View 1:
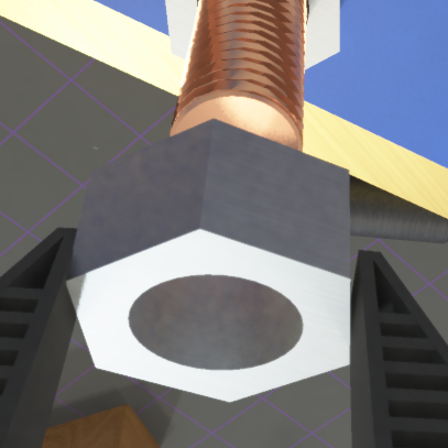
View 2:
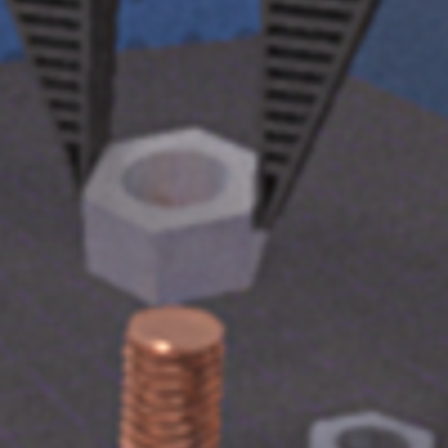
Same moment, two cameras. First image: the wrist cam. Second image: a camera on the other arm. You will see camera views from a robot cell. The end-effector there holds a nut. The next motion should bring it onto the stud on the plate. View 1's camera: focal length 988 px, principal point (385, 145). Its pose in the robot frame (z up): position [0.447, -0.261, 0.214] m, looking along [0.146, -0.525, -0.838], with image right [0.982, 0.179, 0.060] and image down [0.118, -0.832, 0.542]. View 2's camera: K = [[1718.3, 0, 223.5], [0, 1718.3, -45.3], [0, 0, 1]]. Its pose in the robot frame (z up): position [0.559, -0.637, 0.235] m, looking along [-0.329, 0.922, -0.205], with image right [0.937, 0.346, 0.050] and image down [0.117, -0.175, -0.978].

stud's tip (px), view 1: (235, 150)
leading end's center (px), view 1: (227, 215)
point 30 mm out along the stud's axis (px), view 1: (219, 287)
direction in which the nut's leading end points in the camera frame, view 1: [-0.03, -0.73, 0.69]
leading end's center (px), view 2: (178, 251)
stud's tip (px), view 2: (175, 326)
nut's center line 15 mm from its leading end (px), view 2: (176, 186)
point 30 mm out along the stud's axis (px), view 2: (182, 181)
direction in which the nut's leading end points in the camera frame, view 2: [0.02, 0.90, 0.43]
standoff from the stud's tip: 15.6 mm
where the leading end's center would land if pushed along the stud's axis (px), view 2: (175, 326)
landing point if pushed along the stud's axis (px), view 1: (235, 150)
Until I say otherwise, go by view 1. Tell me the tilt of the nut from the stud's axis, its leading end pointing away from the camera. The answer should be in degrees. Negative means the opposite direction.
-14
